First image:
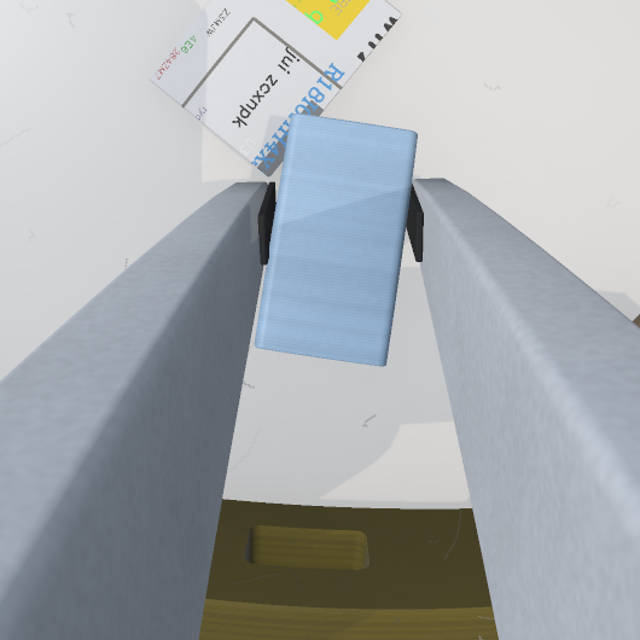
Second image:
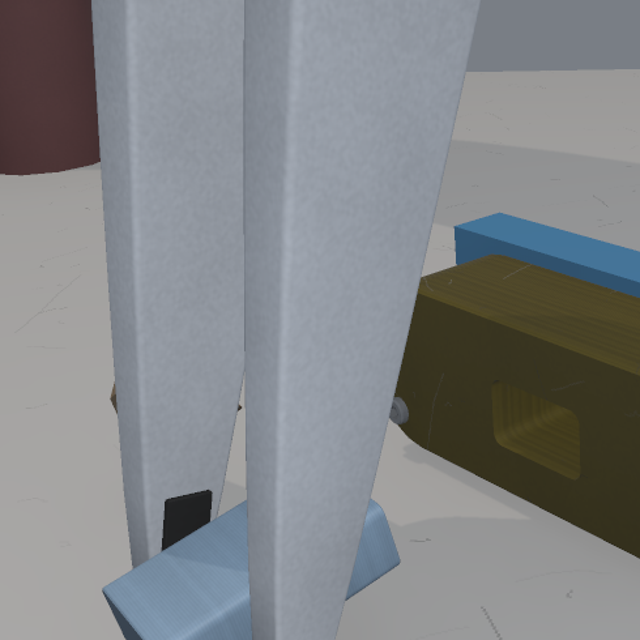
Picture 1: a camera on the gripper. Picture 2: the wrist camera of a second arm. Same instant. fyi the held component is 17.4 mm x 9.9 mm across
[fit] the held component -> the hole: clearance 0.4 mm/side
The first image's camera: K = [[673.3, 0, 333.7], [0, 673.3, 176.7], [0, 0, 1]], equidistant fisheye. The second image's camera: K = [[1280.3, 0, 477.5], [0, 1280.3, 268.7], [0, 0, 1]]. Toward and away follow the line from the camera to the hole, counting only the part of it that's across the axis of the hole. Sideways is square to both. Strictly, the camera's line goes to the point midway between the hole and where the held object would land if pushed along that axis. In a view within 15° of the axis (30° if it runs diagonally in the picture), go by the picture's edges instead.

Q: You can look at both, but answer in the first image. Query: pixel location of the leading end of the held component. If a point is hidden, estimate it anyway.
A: (319, 354)
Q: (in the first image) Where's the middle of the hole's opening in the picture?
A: (307, 547)
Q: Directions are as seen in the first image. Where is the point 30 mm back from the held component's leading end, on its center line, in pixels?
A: (352, 139)
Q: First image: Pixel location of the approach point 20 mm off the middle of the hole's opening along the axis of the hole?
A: (314, 431)
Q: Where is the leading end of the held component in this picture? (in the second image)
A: (357, 509)
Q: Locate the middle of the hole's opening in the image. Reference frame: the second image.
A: (534, 428)
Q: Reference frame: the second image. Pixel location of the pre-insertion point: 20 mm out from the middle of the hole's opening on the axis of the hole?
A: (427, 477)
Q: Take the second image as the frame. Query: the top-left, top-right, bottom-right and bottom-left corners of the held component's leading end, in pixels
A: (313, 453), (383, 506), (403, 567), (333, 511)
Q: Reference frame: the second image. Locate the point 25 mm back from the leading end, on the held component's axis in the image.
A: (187, 618)
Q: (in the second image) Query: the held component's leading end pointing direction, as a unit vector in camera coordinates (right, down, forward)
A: [0.78, -0.44, 0.45]
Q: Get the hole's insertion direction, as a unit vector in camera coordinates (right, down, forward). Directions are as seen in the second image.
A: [0.75, -0.25, 0.61]
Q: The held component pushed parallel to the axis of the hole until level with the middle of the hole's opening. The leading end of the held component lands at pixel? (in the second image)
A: (534, 428)
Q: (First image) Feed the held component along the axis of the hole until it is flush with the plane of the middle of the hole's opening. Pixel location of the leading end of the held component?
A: (308, 547)
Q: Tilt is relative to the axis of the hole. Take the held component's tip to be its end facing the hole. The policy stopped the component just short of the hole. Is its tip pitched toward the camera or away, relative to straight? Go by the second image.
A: Its tip is pitched toward the camera.
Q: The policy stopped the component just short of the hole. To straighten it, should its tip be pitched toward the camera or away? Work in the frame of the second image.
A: Its tip should be pitched away from the camera.
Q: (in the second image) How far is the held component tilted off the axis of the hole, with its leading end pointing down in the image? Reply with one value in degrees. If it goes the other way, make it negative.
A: -8
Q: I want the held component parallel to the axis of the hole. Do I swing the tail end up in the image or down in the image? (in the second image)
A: Up
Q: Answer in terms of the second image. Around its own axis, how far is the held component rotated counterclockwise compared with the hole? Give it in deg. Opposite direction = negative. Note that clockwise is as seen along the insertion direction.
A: -1
